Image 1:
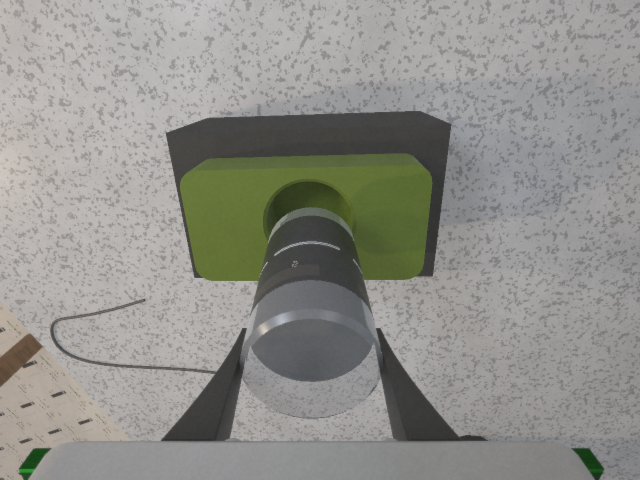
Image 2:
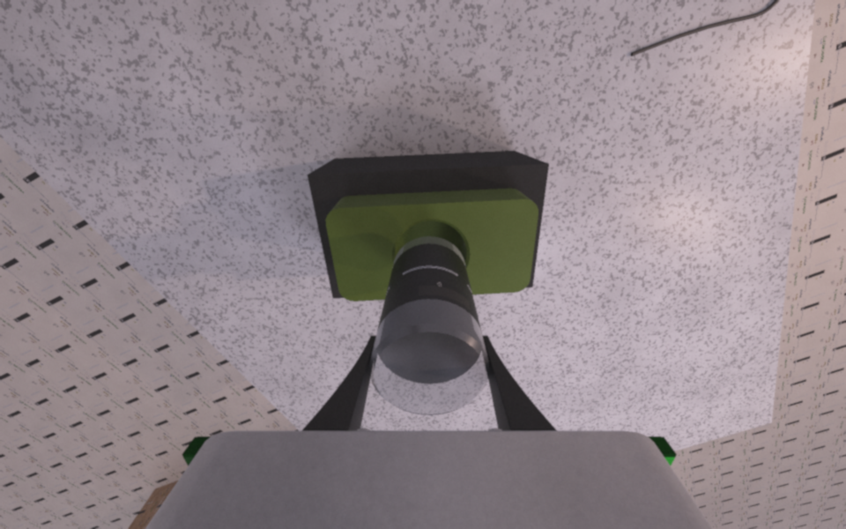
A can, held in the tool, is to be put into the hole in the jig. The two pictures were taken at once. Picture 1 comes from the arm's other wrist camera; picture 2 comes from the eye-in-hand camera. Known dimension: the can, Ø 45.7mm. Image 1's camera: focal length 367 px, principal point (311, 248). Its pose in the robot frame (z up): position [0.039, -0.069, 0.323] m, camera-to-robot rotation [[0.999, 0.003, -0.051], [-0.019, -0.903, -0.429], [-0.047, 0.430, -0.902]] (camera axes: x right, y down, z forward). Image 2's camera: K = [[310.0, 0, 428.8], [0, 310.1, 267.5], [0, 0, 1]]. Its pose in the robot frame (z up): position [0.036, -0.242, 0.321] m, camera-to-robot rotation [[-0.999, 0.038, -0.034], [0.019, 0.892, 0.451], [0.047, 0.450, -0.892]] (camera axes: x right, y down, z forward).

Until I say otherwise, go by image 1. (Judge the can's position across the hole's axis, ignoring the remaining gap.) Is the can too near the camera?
No
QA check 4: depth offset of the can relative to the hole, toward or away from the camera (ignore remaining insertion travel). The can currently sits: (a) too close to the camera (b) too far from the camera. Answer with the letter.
b
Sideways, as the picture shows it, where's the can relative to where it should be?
Too far right
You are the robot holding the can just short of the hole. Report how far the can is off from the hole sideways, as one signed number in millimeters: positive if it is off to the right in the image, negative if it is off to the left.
+3 mm
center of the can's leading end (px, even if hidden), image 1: (311, 246)
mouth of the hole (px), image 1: (309, 224)
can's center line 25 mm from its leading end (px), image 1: (311, 269)
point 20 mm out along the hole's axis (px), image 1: (307, 238)
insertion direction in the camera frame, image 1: [0.05, -0.43, 0.90]
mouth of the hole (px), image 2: (431, 256)
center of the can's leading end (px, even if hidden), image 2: (429, 268)
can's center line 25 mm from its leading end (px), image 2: (429, 288)
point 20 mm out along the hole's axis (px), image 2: (432, 269)
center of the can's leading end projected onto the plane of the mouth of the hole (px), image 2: (427, 253)
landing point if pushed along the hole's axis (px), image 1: (313, 228)
